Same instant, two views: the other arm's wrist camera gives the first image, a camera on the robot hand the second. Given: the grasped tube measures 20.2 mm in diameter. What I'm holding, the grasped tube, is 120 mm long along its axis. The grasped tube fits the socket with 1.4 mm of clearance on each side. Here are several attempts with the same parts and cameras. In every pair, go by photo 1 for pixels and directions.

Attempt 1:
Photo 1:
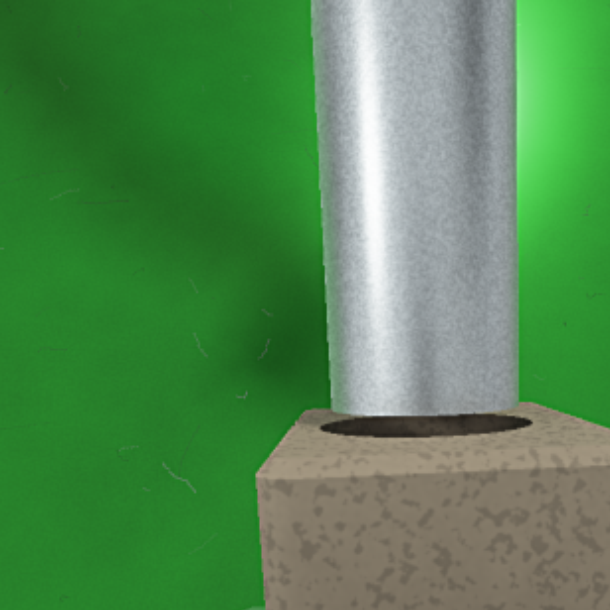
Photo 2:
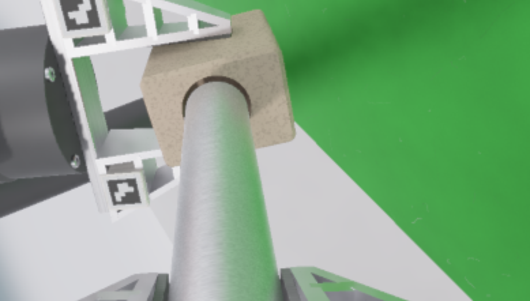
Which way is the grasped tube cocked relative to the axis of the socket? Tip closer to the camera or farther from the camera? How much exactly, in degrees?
0°
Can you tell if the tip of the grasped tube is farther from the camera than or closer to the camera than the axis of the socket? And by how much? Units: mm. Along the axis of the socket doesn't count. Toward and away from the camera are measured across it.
0.0 mm
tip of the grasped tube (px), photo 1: (425, 406)
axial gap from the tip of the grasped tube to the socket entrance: 1.9 mm

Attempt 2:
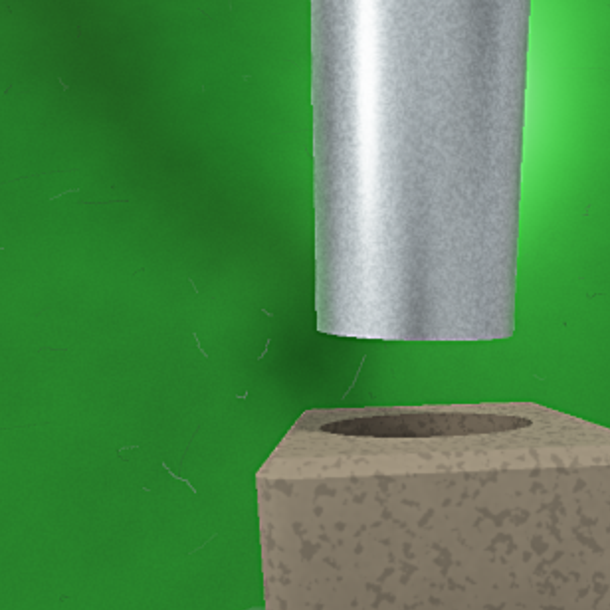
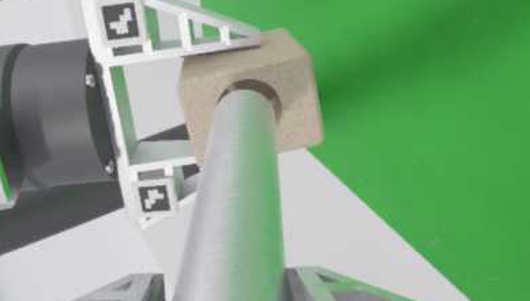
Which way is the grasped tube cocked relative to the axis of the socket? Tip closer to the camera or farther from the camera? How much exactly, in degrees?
6° farther
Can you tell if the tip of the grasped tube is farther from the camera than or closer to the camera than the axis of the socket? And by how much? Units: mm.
2.1 mm closer
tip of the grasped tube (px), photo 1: (415, 330)
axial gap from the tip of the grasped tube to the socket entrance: 9.9 mm

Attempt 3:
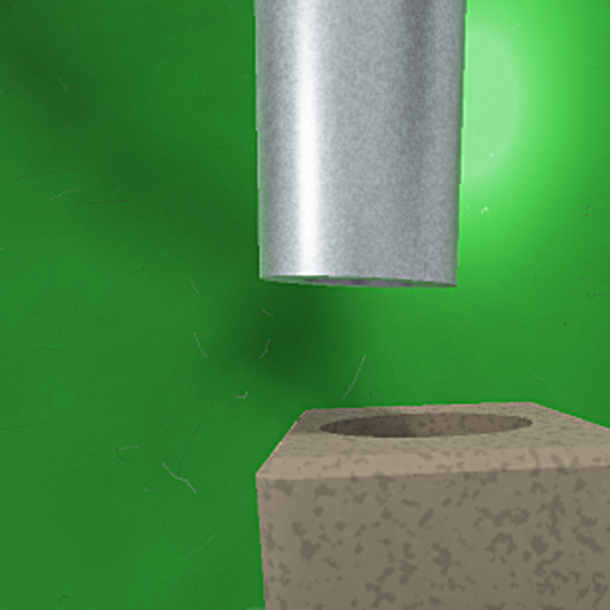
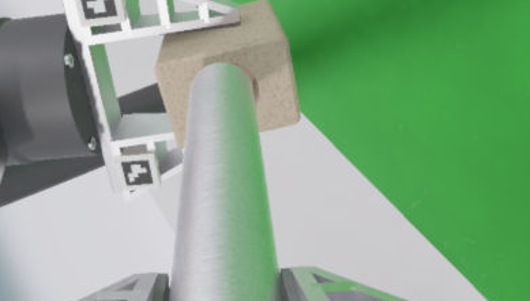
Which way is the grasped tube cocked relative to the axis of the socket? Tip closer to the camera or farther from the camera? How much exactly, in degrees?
1° farther
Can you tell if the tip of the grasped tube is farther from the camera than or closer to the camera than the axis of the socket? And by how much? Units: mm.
0.8 mm closer
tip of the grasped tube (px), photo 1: (360, 282)
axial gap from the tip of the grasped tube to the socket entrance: 14.9 mm

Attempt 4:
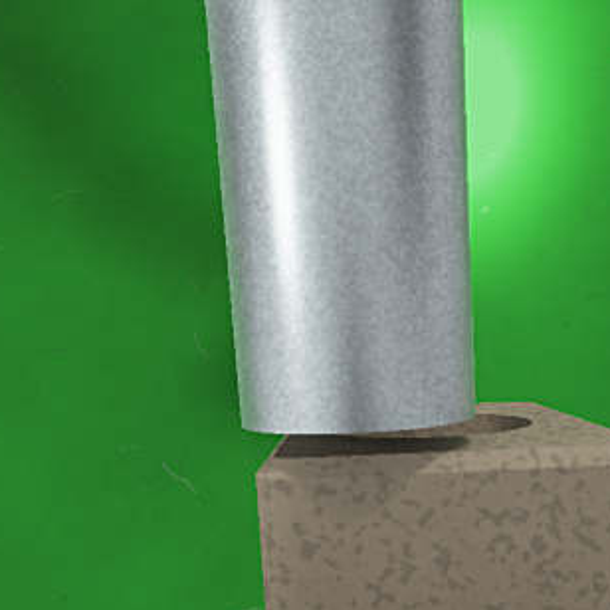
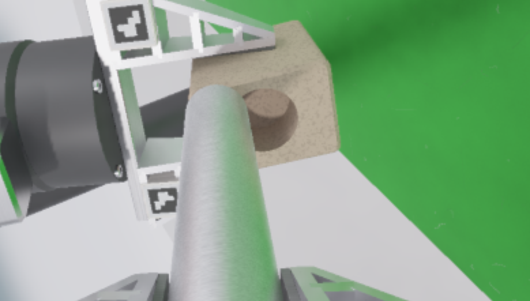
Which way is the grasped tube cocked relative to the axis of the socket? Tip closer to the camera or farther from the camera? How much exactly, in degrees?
0°
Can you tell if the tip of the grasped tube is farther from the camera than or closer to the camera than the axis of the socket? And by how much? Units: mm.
14.9 mm closer
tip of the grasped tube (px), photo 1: (360, 419)
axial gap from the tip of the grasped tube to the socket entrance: 2.2 mm

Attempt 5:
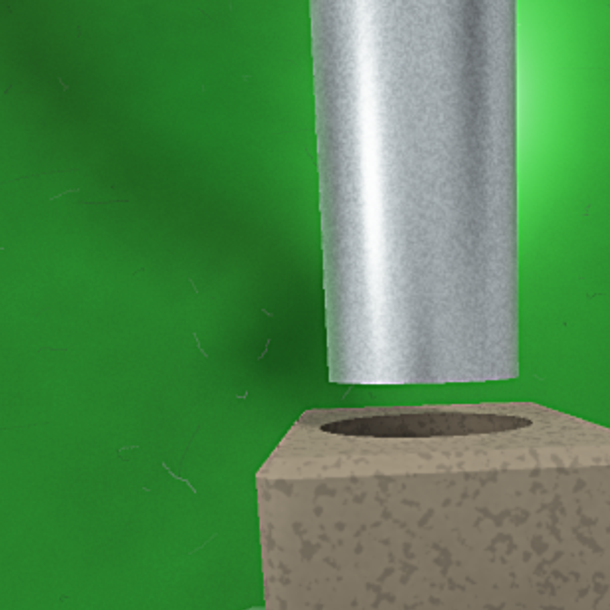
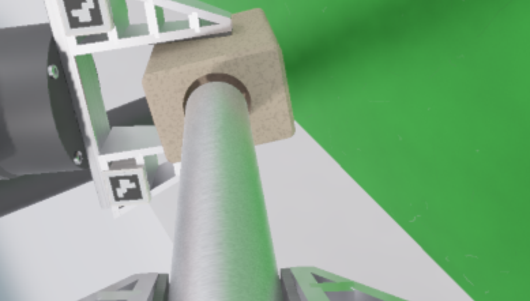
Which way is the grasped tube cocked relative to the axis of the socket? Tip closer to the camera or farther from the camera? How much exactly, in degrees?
0°
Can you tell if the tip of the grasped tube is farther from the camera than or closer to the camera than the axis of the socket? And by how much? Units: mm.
0.2 mm closer
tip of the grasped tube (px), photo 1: (424, 378)
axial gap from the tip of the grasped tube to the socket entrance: 4.9 mm

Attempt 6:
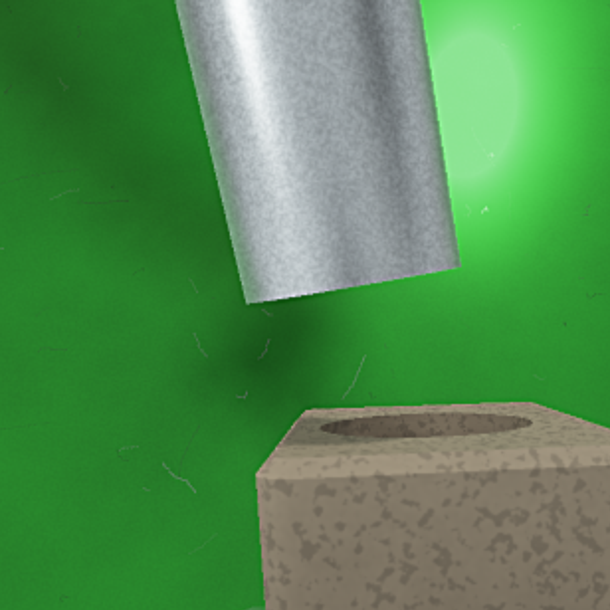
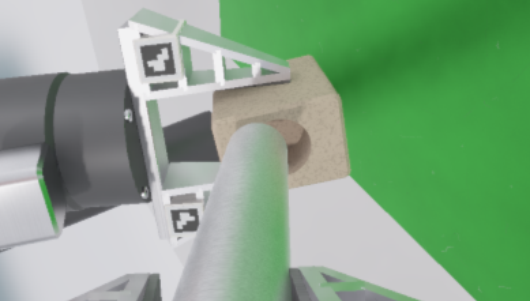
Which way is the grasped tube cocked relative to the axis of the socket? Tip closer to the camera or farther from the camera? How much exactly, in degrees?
5° farther
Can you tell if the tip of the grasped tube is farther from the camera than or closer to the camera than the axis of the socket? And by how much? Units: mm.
8.4 mm closer
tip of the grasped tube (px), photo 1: (355, 284)
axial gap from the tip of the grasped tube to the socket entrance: 14.2 mm
